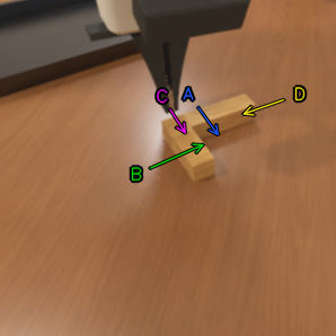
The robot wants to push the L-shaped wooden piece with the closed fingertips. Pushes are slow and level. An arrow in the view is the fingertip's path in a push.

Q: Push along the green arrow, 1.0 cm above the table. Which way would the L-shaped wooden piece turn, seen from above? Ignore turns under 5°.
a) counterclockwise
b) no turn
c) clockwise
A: a
